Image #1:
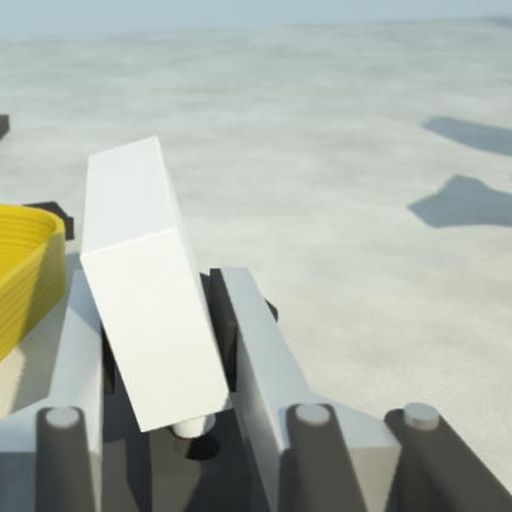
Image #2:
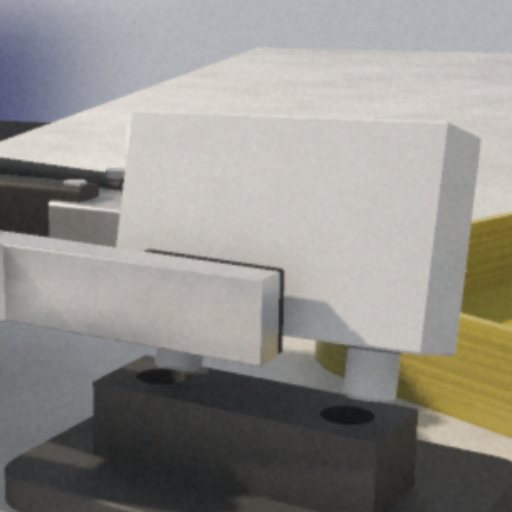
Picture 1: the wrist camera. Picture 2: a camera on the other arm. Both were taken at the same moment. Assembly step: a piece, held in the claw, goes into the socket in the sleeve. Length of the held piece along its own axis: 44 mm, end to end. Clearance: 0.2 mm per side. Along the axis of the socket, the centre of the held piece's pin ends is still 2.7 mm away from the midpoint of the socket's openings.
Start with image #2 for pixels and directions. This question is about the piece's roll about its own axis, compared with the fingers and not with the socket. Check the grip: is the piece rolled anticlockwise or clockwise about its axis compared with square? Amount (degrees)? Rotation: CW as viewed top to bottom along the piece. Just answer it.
0 degrees
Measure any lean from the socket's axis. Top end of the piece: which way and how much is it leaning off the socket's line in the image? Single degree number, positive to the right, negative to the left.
6°
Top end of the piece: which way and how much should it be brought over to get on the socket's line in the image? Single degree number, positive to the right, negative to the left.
-6°
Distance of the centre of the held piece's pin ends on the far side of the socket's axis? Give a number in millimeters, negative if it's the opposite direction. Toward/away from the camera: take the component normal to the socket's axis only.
-1.5
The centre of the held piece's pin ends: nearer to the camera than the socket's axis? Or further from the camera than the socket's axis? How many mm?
1.5 mm nearer
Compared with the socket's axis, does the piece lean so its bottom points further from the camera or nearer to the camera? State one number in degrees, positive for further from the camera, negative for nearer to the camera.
-16
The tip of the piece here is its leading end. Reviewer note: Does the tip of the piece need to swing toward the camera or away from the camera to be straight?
The tip needs to swing 16° away from the camera.
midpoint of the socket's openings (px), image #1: (188, 394)
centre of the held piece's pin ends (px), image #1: (186, 374)
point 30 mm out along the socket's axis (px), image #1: (188, 260)
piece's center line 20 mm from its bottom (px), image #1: (159, 292)
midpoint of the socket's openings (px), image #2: (250, 394)
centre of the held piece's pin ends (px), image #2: (269, 383)
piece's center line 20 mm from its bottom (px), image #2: (283, 266)
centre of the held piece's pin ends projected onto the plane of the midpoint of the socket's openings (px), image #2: (268, 398)
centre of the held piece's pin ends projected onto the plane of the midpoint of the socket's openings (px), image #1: (186, 385)
